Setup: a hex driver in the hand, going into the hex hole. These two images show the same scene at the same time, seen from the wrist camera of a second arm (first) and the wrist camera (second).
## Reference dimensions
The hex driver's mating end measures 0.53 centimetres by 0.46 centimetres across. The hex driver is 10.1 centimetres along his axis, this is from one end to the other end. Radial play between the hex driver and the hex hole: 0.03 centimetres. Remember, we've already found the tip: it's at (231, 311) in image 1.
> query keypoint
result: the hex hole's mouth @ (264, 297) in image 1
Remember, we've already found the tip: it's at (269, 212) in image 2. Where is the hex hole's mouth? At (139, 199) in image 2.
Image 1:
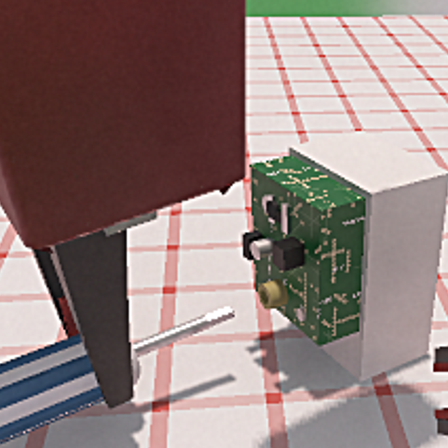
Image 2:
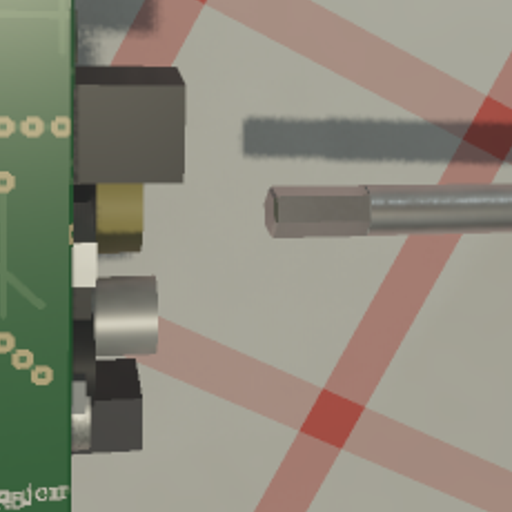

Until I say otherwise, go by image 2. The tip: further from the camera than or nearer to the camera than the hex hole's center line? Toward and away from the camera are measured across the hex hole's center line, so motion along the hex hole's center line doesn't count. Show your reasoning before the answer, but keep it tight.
Image 2: tip at (269, 212), hex hole at (139, 199)
Image 1: tip at (231, 311), hex hole at (264, 297)
Let g be the gap along the axis, d the offset away from image 2's camera, and s the offset downward in image 2
s ≈ 1.4 mm
In image 2 it looks 12.8 mm out along the axis: 1.0 g - 0.07 d = 12.8
In image 1 it looks 1.3 mm across the axis (down is positive): 0.63 d - 0.78 s = 1.3
Solving: g = 13.1 mm, d = 3.8 mm
=> further
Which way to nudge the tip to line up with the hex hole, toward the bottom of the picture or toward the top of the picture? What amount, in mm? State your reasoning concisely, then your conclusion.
Tip at (269, 212), hex hole at (139, 199)
Gap along the axis ≈ 13.0 mm
Pushed straight in, it lands at (137, 214)
Its miss has a component of 14.4 px toward the bottom of the picture
Scale that way ≈ 10.3 px/mm
Offset = 14.4 / 10.3 = 1.4 mm
=> 1.4 mm up
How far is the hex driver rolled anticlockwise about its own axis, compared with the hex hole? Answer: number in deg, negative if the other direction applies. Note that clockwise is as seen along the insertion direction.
8
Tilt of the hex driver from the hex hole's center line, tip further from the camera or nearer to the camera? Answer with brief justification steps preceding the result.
Tip at (269, 212)
20 mm back along its center line: (454, 209)
If it were straight, that would be at (459, 209)
The difference has a component of 4.9 px further from the camera
At about 2.6 px/mm, that's 4.9 / 2.6 = 1.9 mm
Its back end leans asin(1.9 / 20) = 5° that way, so its tip points nearer to the camera
=> nearer
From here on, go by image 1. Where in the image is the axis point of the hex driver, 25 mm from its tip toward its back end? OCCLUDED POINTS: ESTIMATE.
(169, 336)
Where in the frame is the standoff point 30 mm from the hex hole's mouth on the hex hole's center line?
(192, 320)
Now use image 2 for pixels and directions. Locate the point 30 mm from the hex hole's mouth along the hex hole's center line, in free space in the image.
(441, 195)
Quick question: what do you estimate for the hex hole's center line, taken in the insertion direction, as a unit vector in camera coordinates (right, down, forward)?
[-0.96, 0.00, -0.27]
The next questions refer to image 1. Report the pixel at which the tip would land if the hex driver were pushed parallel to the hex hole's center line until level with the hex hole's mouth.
(261, 301)
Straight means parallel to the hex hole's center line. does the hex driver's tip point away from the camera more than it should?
no
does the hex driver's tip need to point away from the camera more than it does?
yes
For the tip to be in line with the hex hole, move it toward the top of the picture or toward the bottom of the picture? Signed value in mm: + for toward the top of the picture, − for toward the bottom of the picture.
1.3
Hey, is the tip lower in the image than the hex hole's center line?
yes
